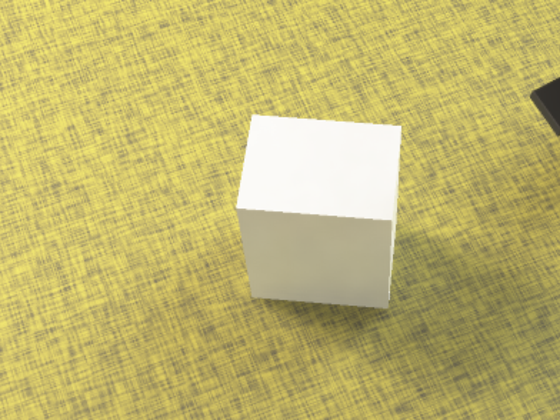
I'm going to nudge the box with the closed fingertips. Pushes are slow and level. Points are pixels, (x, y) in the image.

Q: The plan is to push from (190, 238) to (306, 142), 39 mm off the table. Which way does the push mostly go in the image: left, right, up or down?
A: right

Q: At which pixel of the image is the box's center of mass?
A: (323, 215)

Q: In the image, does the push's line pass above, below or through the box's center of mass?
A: Above it

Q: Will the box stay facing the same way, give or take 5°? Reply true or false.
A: false
